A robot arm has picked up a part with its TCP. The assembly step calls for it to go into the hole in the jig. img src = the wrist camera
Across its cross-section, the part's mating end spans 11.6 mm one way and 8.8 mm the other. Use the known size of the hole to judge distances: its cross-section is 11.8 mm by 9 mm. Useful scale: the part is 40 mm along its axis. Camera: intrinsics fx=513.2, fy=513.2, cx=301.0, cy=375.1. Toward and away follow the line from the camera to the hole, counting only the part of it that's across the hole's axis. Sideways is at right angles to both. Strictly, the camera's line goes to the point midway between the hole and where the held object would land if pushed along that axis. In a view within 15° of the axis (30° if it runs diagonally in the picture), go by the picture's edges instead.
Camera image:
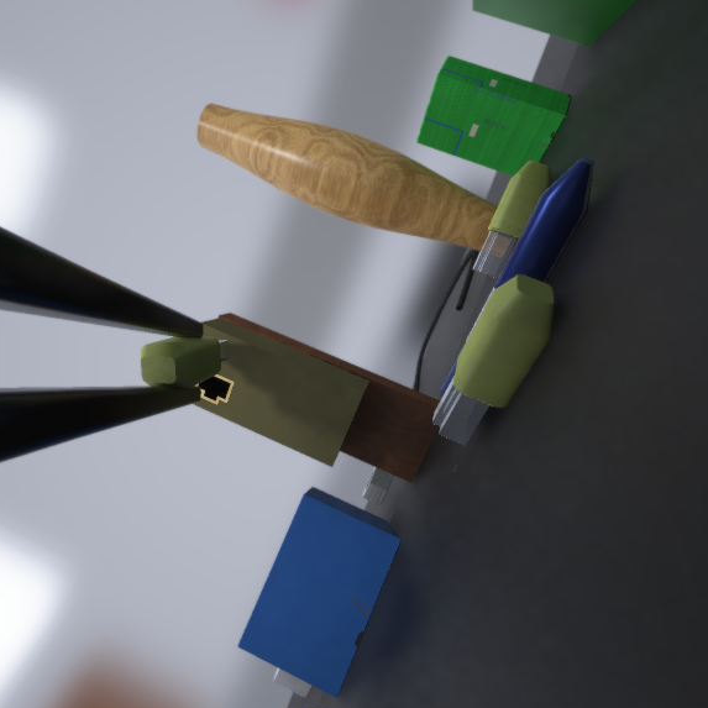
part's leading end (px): (214, 348)
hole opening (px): (214, 385)
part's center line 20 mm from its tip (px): (189, 357)
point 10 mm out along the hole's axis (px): (203, 391)
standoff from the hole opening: 7.7 mm
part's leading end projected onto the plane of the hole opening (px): (222, 345)

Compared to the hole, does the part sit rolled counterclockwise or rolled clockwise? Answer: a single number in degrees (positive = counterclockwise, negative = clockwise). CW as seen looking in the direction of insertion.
21

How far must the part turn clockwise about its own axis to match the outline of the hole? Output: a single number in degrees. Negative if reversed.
21

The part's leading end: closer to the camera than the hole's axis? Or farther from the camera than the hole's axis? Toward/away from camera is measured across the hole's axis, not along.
closer

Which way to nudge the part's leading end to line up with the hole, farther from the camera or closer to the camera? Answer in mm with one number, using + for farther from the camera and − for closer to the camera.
10.1

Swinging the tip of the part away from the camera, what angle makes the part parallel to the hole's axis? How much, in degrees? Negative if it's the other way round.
0
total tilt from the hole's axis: 0°
